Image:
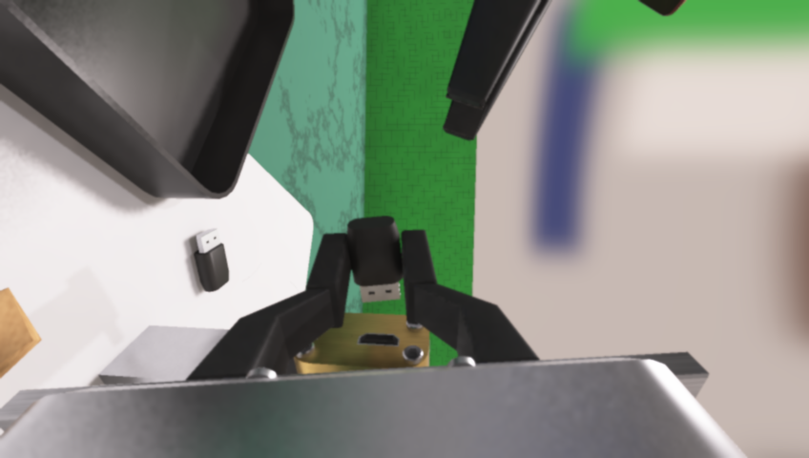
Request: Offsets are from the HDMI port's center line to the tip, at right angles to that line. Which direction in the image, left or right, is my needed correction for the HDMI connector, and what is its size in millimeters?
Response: Left, 2.1 mm
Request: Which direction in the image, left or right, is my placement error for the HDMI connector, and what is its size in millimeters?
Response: Right, 2.1 mm
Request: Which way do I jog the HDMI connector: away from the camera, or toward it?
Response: toward
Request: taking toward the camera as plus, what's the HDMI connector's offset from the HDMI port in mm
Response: -9.0 mm
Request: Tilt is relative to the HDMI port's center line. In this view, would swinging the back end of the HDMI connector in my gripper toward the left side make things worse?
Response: Yes
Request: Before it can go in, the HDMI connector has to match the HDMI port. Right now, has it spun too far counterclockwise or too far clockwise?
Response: counterclockwise
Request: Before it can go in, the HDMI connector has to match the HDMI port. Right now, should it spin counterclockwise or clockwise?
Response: clockwise
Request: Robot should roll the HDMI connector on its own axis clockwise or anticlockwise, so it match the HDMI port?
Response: clockwise
